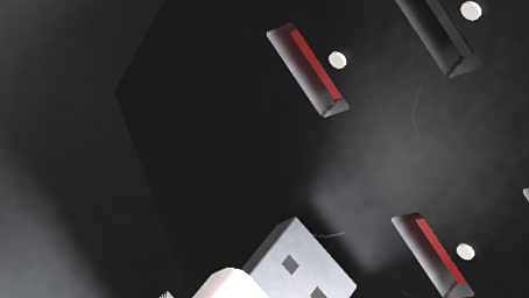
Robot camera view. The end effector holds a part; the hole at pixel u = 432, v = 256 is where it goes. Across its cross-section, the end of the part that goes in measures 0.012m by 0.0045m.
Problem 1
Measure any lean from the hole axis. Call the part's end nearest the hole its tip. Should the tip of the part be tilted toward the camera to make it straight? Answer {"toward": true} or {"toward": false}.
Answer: {"toward": false}

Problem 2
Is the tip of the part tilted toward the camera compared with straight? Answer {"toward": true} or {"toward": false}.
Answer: {"toward": true}

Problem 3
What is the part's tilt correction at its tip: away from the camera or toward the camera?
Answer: The tip needs 2.3° away from the camera.

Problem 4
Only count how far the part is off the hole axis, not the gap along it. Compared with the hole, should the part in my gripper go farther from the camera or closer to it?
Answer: It should go closer to the camera.

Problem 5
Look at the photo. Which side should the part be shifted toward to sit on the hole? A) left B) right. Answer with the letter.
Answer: B

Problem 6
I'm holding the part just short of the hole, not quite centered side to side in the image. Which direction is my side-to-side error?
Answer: Leftward.

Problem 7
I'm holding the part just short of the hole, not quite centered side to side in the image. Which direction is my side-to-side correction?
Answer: Rightward.

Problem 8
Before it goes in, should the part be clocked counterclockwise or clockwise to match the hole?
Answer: clockwise

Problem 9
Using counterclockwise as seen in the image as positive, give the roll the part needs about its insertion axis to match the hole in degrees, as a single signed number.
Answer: -9.0
